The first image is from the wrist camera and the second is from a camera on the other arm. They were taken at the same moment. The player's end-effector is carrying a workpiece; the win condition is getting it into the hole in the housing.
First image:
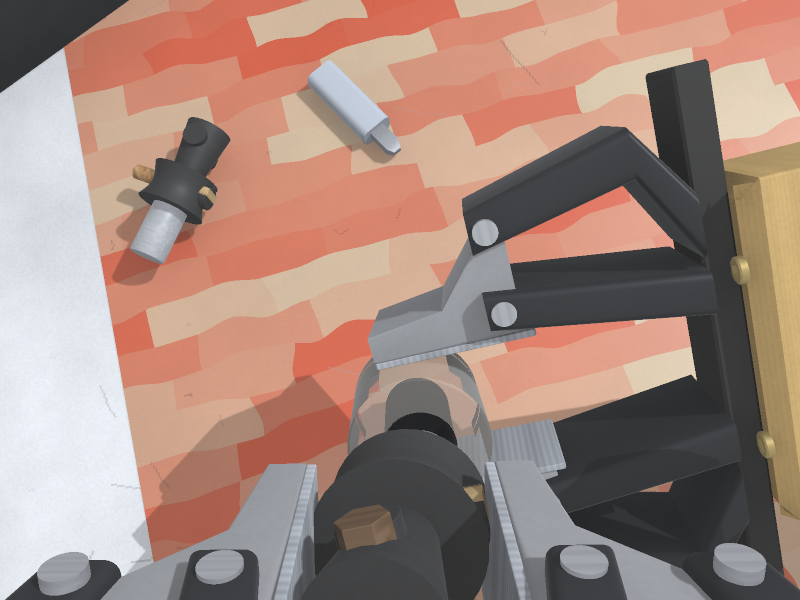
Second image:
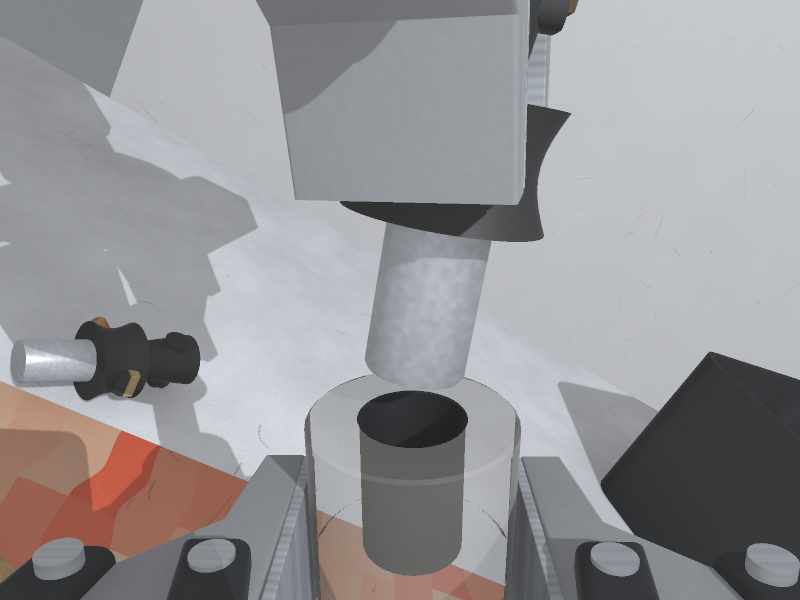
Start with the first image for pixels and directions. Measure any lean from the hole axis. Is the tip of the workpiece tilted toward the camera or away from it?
away

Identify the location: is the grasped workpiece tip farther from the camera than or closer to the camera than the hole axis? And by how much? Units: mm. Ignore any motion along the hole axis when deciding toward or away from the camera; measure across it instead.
closer, 0.2 mm

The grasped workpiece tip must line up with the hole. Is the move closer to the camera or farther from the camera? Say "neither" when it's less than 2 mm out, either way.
neither

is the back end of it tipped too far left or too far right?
left
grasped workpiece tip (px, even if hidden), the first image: (421, 463)
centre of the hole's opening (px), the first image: (420, 447)
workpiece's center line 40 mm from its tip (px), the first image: (388, 580)
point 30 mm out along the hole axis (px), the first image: (427, 543)
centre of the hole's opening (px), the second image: (412, 417)
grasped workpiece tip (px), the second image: (413, 369)
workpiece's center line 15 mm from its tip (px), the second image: (435, 247)
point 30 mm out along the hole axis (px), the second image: (412, 172)
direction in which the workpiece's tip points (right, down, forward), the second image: [-0.16, 0.95, 0.27]
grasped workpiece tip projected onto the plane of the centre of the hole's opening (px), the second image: (413, 417)
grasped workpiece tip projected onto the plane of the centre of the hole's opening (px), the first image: (419, 446)
